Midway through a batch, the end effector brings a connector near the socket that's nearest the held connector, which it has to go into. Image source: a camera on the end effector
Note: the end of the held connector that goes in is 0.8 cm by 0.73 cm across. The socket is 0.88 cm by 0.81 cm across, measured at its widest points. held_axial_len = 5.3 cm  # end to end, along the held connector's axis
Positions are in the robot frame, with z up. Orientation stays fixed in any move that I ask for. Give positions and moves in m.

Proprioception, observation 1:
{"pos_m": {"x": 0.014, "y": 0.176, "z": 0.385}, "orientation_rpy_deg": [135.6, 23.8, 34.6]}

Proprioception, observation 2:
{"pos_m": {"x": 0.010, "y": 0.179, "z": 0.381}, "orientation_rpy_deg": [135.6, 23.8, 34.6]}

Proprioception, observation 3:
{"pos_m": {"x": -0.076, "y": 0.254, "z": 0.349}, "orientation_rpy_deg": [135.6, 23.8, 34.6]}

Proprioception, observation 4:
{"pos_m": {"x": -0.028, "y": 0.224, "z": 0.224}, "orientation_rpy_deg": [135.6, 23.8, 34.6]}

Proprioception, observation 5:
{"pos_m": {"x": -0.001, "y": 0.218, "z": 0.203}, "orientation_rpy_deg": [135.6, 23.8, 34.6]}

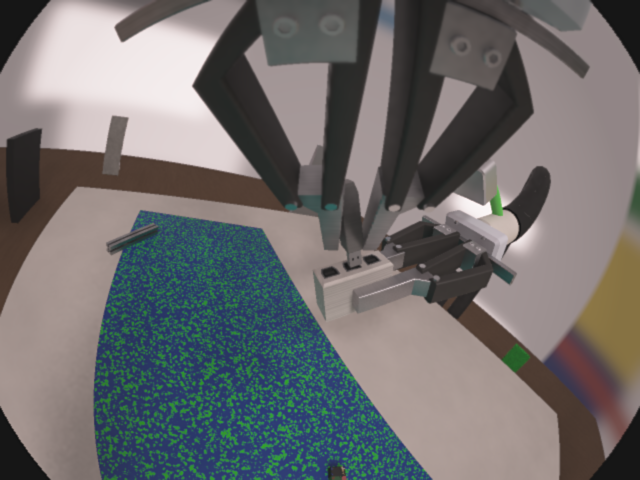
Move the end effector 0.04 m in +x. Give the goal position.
{"x": 0.039, "y": 0.218, "z": 0.203}
